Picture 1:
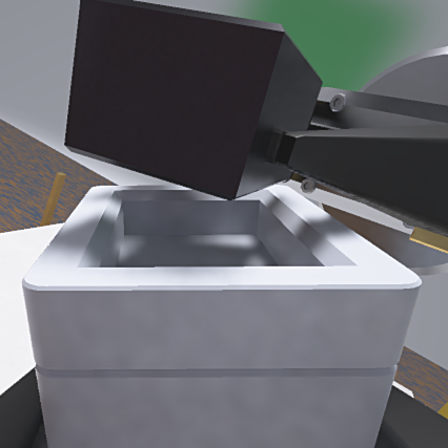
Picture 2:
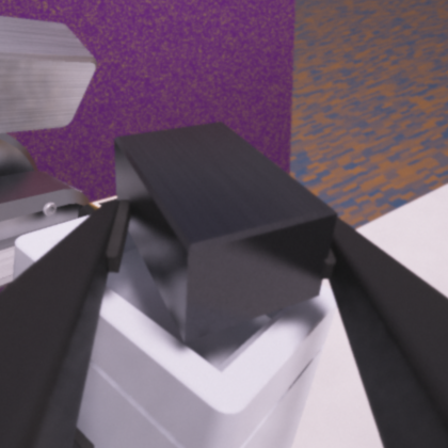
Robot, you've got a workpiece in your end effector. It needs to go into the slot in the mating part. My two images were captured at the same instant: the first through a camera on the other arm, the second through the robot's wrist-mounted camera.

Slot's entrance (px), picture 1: (200, 216)
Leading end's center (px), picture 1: (195, 169)
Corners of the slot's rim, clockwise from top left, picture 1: (122, 191), (260, 191), (336, 260), (94, 262)
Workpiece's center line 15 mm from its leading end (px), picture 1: (217, 78)
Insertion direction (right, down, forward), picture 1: [0.01, 0.90, 0.44]
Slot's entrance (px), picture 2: (177, 266)
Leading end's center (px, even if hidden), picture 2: (204, 249)
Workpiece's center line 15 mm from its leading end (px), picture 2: (208, 189)
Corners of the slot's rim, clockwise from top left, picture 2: (60, 243), (153, 212), (296, 290), (218, 359)
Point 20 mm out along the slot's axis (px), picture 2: (192, 186)
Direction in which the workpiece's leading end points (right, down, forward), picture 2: [-0.03, 0.90, 0.44]
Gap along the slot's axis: 7 mm
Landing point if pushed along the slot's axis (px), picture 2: (198, 278)
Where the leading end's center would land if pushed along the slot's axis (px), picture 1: (194, 209)
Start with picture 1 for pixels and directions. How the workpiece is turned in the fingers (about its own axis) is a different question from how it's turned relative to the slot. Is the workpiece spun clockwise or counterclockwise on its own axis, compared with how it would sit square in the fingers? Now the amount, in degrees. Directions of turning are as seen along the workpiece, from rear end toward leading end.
24° counterclockwise
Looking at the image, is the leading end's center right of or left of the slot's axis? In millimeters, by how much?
1 mm left
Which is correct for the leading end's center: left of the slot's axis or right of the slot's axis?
Left
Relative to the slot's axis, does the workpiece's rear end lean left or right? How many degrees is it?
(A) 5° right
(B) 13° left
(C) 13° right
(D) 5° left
C
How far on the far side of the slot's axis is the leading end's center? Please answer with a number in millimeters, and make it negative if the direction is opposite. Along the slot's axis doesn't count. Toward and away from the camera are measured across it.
+6
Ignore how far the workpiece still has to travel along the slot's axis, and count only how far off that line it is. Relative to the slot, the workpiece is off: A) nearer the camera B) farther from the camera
B
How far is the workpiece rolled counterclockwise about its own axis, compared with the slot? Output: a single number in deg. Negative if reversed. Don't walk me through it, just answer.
-26
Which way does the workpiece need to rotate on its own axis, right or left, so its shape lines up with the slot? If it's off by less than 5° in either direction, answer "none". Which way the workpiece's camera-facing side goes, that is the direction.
Right
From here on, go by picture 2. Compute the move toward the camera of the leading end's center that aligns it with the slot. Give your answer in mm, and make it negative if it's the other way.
-3
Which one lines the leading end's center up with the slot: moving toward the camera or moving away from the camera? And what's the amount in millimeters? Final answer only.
3 mm away
